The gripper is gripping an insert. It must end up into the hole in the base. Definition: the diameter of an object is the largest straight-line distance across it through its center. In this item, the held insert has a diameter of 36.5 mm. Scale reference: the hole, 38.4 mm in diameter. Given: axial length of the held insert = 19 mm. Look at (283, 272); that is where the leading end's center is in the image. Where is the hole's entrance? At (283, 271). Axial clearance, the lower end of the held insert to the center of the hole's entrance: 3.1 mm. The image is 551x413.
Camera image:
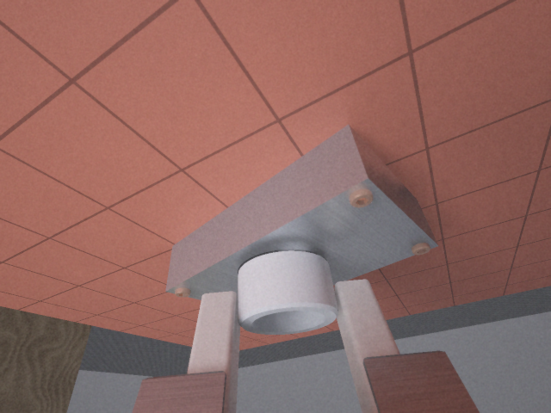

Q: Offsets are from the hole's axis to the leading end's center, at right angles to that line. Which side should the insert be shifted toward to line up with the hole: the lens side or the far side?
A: the far side
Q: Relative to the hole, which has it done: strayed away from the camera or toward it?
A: toward
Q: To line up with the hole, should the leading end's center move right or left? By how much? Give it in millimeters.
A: left, 0.3 mm
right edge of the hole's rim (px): (328, 266)
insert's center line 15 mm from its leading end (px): (287, 310)
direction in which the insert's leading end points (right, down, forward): [-0.08, -0.80, 0.60]
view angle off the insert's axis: 66°
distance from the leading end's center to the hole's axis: 5.4 mm
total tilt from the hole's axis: 0°
